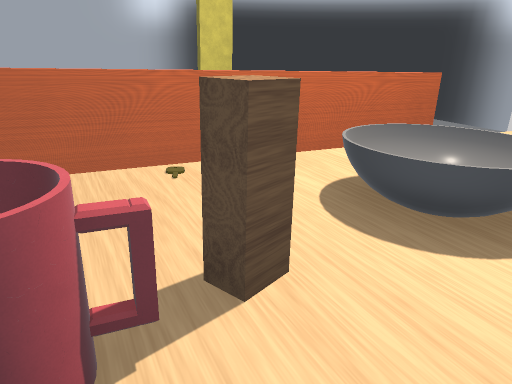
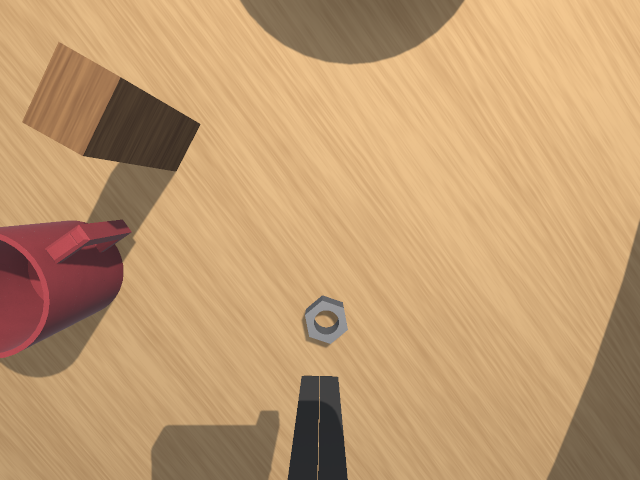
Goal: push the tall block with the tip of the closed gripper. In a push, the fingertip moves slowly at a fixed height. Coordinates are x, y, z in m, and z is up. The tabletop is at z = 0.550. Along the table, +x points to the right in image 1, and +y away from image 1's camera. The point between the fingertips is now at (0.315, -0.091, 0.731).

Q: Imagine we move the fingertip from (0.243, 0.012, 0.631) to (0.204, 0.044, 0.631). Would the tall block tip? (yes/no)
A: yes
